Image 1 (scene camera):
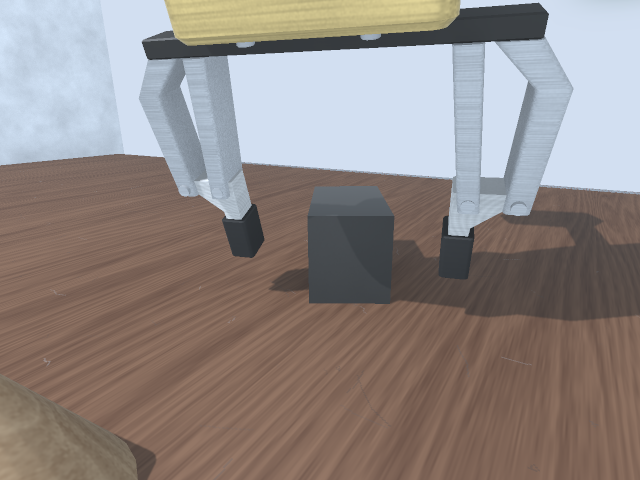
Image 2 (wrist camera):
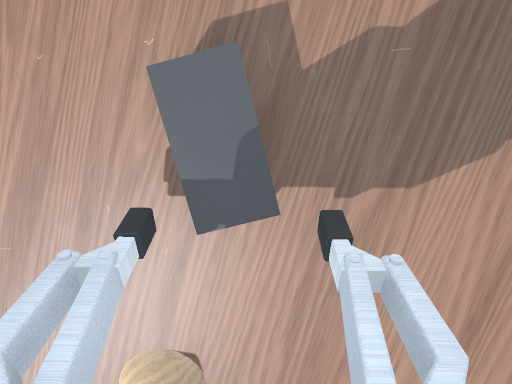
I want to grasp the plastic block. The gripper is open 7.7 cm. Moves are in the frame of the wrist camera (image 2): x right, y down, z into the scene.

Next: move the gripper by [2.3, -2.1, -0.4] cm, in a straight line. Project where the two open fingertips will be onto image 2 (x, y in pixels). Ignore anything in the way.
[201, 173] and [370, 175]

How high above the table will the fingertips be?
2.3 cm

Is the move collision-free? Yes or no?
No
